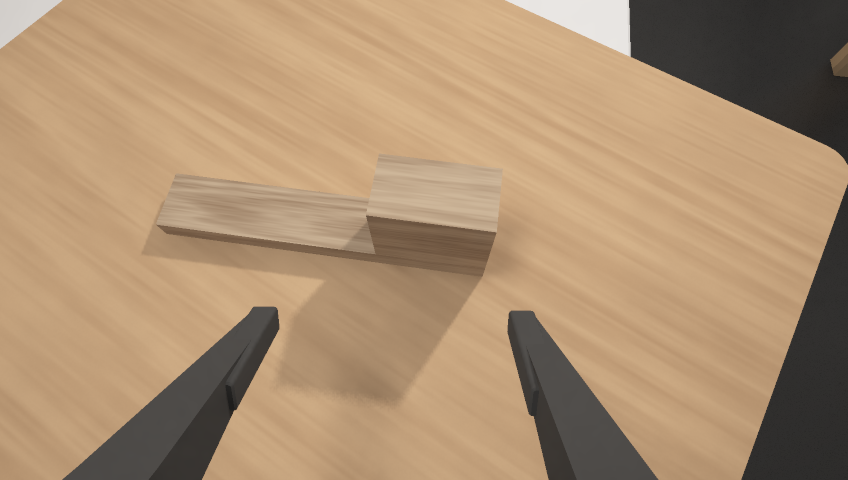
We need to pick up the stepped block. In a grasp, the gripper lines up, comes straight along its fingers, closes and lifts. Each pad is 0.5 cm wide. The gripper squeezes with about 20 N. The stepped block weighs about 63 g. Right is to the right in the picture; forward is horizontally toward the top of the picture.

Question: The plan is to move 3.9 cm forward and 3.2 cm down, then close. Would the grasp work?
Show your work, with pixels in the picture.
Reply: Open fingertips: [312, 240] and [487, 243]
Their height above the table: 4.7 cm
Way in: clear.
Between the pads: nothing. They close 0.2 cm to the side of it.
Answer: No.

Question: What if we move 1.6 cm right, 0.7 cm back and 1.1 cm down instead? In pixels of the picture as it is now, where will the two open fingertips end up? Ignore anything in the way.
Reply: [339, 349] and [557, 353]

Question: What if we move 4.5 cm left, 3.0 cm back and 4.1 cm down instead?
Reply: [171, 433] and [365, 436]
